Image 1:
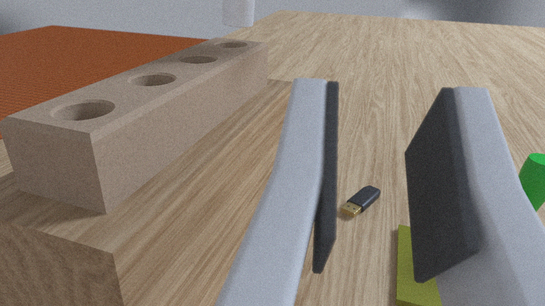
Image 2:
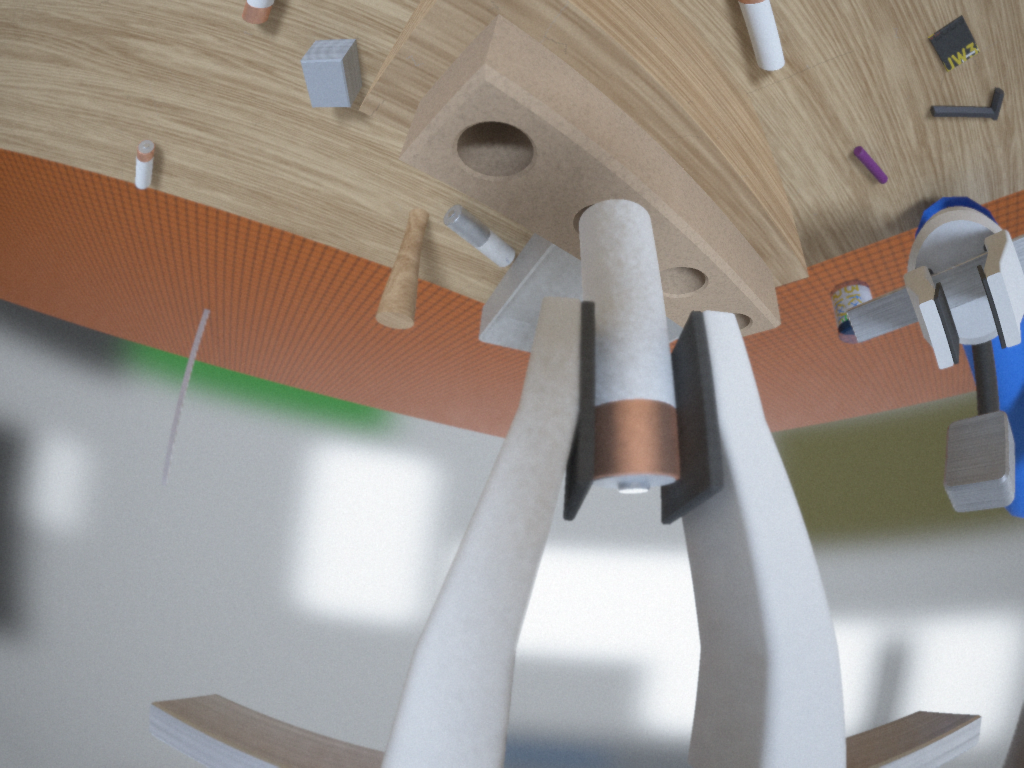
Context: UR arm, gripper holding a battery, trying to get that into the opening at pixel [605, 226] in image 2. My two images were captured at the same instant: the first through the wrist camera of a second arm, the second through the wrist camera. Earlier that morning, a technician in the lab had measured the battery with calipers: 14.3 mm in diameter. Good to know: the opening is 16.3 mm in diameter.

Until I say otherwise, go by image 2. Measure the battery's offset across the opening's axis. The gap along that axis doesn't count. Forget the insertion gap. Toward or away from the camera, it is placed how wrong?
Too much toward the camera
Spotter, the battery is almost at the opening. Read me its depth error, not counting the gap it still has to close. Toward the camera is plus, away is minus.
+19.1 mm
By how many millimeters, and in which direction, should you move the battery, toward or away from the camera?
19.1 mm away from the camera
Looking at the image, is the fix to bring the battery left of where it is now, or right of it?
The fix is to bring it left.
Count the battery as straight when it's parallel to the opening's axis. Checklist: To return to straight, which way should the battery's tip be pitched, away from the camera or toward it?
The tip should be pitched 3° toward the camera.
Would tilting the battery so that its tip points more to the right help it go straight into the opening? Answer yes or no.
yes
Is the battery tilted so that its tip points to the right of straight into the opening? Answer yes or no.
no
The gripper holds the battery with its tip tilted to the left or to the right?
The tip is tilted to the left.
